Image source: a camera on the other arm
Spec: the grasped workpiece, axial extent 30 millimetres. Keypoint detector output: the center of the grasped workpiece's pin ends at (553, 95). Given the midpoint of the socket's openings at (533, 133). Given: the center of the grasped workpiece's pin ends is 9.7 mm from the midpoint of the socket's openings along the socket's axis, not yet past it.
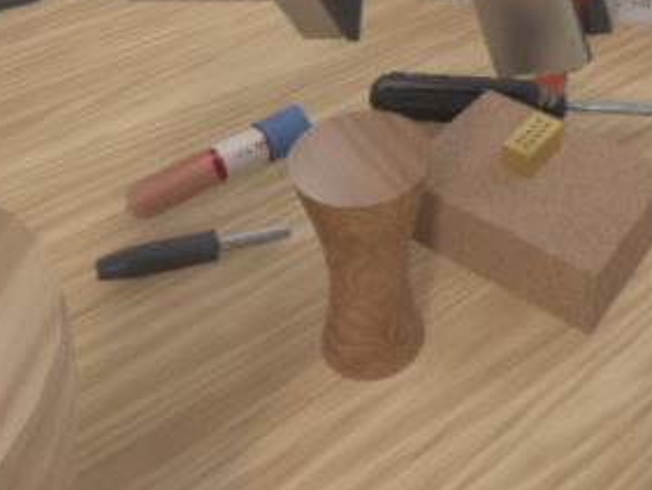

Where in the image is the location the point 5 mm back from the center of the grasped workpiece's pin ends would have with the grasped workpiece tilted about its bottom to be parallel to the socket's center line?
(554, 80)

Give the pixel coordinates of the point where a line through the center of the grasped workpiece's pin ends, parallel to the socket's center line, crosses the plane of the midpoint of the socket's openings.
(551, 125)

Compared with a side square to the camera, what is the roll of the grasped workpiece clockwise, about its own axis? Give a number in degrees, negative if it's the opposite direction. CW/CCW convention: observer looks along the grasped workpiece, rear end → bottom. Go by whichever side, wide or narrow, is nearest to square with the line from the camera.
19

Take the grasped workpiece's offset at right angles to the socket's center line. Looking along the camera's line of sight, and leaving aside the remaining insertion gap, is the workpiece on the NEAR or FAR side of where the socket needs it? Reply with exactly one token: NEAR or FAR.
FAR

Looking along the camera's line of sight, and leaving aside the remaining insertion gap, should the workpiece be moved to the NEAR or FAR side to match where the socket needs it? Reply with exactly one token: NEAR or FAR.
NEAR

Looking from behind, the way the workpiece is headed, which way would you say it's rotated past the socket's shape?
Counterclockwise.

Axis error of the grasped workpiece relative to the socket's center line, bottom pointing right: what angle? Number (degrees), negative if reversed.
-2
